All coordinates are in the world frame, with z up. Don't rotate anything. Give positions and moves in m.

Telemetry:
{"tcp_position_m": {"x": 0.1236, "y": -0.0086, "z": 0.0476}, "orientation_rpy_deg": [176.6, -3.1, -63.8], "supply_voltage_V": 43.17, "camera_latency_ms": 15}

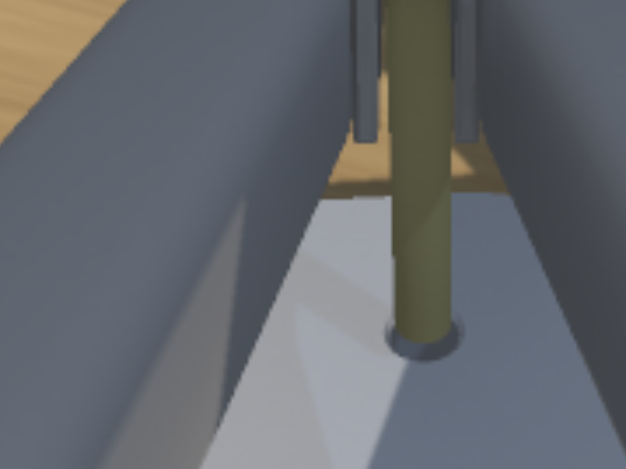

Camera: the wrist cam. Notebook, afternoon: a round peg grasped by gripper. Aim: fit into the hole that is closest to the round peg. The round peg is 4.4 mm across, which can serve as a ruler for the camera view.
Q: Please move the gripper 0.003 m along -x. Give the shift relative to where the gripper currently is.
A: {"x": -0.0030, "y": 0.0000, "z": 0.0000}

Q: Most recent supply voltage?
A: 43.17 V
